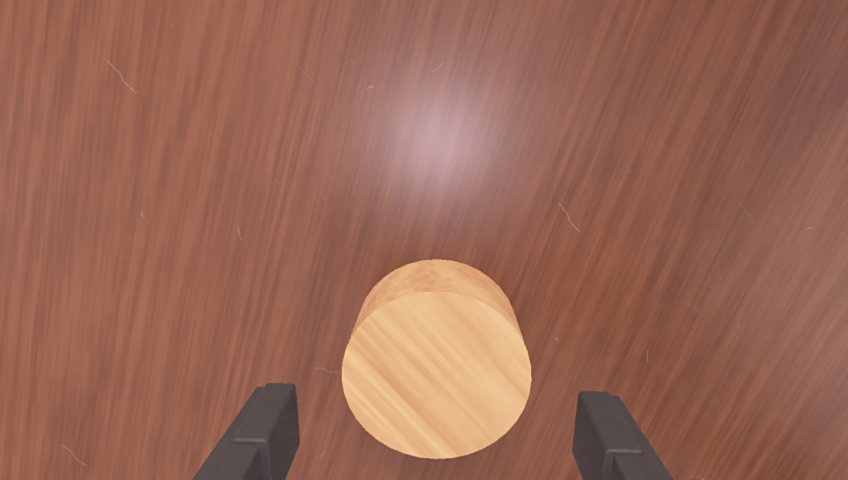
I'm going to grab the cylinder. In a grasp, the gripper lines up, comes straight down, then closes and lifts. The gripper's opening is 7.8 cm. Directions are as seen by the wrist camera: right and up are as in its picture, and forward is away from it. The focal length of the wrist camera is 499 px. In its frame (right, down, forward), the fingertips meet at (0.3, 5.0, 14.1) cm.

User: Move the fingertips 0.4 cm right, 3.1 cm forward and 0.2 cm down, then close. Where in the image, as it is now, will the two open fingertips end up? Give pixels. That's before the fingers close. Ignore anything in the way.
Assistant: (332, 390) and (559, 396)

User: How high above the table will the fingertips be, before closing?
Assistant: 4.2 cm

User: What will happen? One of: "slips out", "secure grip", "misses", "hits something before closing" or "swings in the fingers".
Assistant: misses

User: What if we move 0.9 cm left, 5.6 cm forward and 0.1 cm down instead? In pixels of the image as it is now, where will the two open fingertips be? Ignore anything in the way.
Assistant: (311, 369) and (508, 374)

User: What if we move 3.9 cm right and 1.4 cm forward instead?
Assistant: (434, 399) and (688, 405)
